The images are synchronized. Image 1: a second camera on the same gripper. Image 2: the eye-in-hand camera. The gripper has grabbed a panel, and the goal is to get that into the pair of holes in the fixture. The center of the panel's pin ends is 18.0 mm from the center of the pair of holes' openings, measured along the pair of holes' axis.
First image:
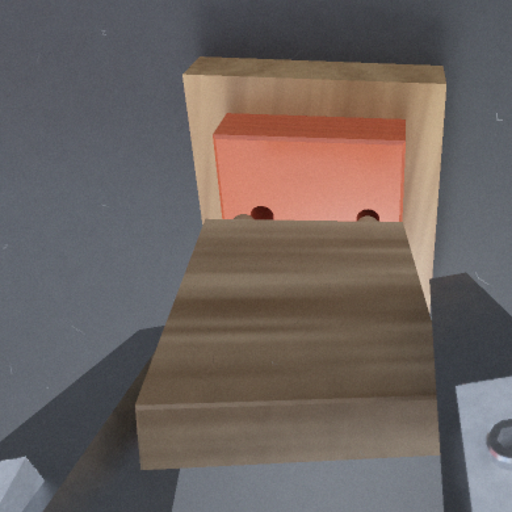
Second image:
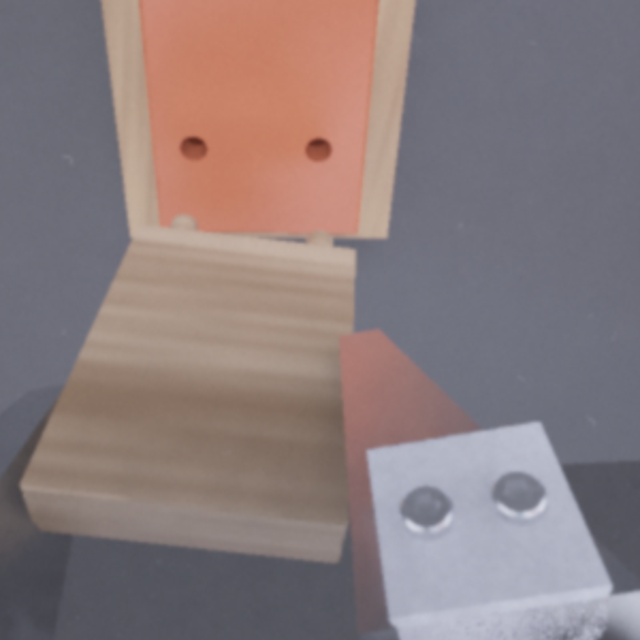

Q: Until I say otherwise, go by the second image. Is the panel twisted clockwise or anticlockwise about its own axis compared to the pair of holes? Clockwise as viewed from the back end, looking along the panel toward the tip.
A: clockwise

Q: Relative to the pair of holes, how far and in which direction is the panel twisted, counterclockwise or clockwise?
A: It's twisted 3° clockwise.

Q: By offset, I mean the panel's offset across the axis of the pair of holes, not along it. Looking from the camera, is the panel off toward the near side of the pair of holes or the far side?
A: Far side
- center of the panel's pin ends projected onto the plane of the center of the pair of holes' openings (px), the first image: (316, 185)

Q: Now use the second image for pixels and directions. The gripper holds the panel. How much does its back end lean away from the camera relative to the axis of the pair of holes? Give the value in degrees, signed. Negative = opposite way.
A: 6

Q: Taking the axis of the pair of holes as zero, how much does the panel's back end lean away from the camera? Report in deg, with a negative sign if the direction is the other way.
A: 6
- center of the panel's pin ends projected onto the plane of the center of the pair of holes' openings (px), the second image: (254, 187)
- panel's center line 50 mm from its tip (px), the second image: (202, 450)
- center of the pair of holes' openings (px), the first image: (315, 217)

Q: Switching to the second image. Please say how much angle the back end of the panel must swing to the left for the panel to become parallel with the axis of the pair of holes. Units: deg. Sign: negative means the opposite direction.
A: -7

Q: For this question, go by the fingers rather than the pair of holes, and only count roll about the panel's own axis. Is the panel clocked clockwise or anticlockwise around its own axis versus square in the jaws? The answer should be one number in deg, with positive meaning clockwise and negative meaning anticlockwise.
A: 16
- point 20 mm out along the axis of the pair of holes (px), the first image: (304, 264)
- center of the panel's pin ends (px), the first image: (306, 224)
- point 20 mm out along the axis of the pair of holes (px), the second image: (255, 194)
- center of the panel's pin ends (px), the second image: (253, 230)
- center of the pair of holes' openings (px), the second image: (256, 149)
